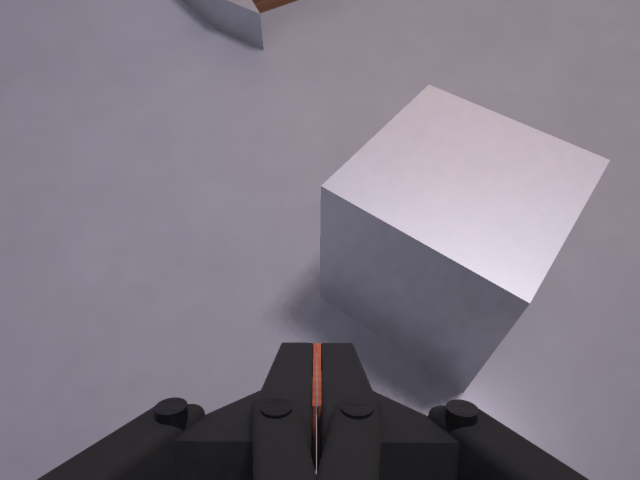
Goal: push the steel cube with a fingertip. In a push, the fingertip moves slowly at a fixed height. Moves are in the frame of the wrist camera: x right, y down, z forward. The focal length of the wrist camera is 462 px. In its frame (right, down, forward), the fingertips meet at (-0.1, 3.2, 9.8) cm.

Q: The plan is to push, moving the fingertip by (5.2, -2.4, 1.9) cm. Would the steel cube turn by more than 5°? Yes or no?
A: Yes

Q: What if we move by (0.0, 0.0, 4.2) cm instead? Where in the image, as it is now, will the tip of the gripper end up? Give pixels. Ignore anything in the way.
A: (317, 346)

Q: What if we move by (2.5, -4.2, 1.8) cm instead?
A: (419, 199)

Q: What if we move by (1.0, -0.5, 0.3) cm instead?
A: (361, 363)

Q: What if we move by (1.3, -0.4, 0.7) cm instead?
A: (373, 362)

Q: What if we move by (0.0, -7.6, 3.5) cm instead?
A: (317, 87)
